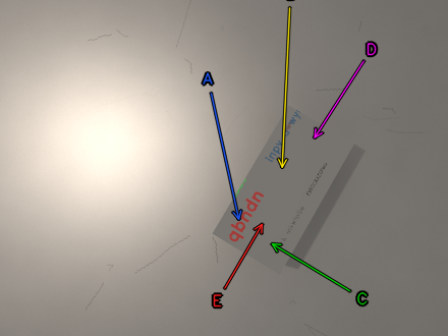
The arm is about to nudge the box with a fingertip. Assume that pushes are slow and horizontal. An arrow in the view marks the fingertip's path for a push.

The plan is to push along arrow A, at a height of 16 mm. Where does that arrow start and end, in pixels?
From (211, 93) to (238, 219)

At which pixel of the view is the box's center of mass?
(283, 187)

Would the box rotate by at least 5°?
Yes
